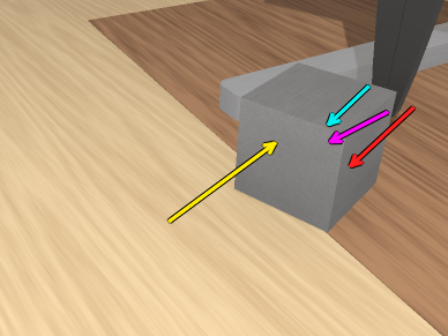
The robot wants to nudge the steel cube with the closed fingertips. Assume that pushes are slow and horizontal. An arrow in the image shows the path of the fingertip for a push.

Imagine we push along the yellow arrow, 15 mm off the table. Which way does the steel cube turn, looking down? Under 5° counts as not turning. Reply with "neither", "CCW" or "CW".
CW
